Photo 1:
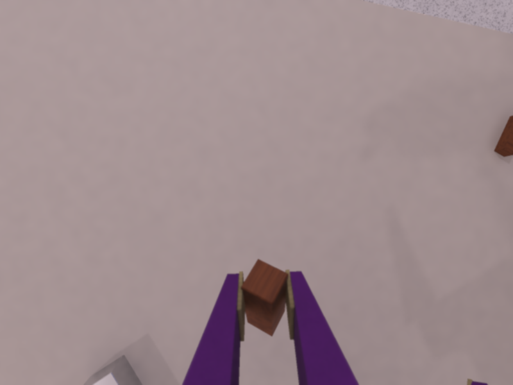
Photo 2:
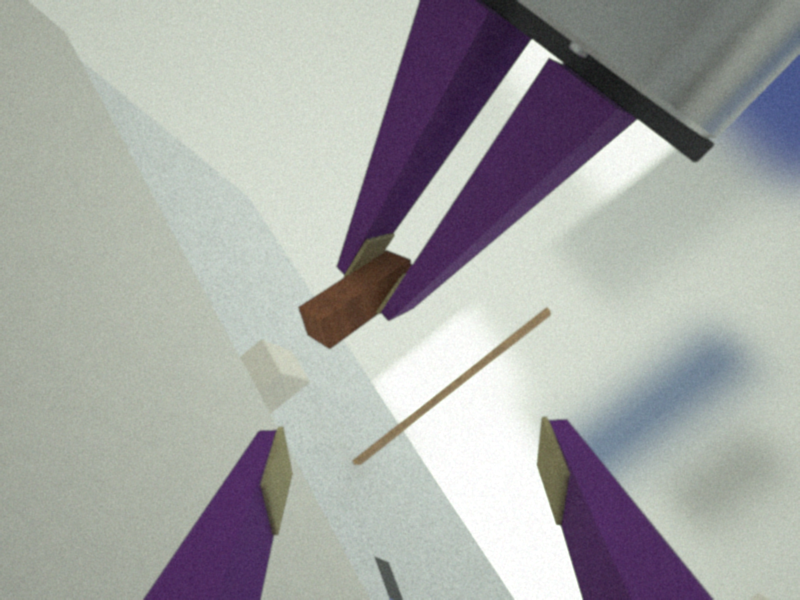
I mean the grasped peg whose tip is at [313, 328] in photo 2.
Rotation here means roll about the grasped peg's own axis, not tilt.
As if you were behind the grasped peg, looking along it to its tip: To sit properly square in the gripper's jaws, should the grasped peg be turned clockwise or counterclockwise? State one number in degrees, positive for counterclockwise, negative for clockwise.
30.7
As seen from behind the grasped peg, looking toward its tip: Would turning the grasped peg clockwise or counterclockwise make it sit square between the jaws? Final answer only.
Counterclockwise
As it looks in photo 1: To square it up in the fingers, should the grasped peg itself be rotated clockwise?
No
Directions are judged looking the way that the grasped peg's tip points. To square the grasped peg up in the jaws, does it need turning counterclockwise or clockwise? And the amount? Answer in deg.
Counterclockwise, 30.7°
